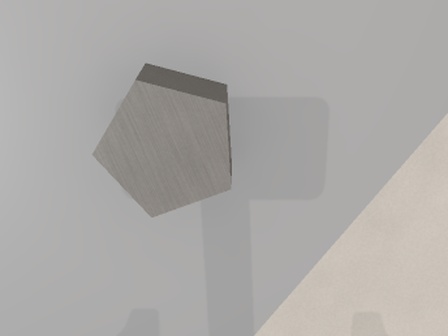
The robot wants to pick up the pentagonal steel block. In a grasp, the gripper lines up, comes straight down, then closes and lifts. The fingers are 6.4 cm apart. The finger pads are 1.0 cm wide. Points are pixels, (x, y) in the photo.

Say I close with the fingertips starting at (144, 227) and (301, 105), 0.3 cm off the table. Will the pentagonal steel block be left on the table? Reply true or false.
true
